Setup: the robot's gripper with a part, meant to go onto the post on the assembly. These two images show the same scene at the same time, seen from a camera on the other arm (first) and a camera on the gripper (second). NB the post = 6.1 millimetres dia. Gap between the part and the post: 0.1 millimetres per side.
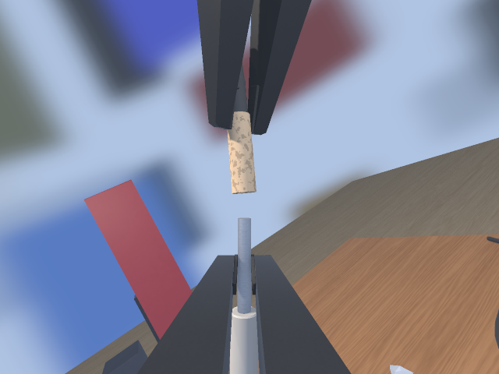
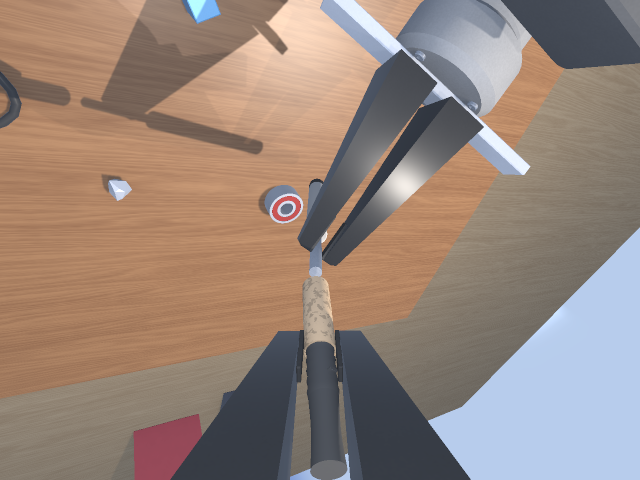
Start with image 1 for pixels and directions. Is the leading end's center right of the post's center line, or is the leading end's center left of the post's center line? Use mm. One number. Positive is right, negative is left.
0.0

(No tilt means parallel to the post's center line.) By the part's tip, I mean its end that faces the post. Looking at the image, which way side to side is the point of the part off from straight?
Right

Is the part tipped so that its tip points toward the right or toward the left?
Its tip points toward the right.

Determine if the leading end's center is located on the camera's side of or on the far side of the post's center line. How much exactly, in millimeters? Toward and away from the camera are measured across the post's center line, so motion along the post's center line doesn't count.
0.0 mm

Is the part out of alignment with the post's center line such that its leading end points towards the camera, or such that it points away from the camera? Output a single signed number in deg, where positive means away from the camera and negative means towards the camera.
-1

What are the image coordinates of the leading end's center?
x=244, y=192

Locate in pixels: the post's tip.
x=244, y=218

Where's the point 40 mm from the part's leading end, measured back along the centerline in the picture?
x=237, y=107

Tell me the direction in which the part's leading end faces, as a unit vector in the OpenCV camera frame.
[0.08, 1.00, -0.05]

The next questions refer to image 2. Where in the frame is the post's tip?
x=315, y=272

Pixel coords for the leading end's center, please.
x=315, y=286

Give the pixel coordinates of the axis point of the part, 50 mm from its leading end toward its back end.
x=322, y=387

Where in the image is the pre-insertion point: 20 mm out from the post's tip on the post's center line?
x=315, y=297

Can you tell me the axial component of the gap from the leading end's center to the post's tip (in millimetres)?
11.6 mm

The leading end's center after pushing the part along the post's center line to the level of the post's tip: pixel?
x=315, y=272

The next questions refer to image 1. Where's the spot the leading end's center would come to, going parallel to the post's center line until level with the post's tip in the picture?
x=244, y=218

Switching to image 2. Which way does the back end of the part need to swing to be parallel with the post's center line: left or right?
Left
